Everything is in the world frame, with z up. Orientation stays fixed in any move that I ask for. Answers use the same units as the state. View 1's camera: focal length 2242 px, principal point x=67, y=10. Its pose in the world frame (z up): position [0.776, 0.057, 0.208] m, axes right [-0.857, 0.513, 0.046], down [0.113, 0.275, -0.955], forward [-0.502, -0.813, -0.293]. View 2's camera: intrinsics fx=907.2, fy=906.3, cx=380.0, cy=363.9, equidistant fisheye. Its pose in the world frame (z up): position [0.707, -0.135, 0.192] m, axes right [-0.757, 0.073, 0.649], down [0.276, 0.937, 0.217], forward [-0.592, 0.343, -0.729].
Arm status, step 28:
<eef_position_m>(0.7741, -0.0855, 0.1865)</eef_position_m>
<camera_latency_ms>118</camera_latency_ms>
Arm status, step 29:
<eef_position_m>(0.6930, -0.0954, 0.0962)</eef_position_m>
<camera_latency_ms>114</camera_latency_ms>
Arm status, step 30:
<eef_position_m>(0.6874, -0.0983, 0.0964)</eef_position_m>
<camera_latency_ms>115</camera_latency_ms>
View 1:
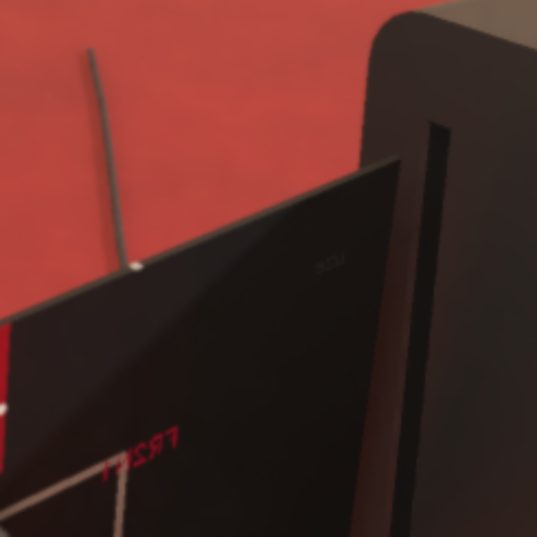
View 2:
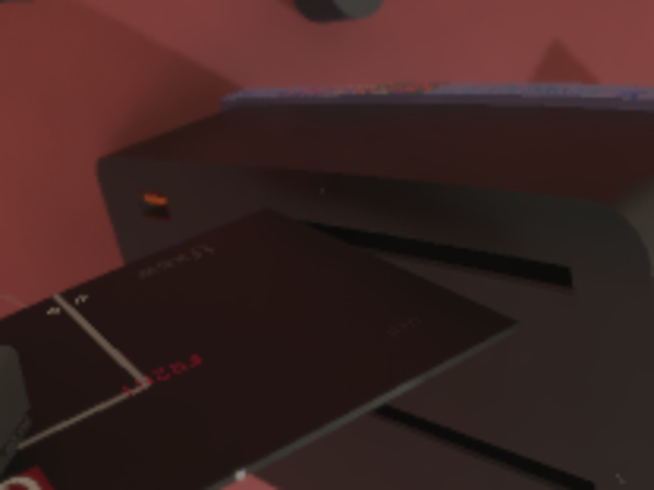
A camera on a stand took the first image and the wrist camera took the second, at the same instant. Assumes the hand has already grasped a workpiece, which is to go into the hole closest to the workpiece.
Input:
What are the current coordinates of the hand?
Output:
(0.6874, -0.0983, 0.0964)
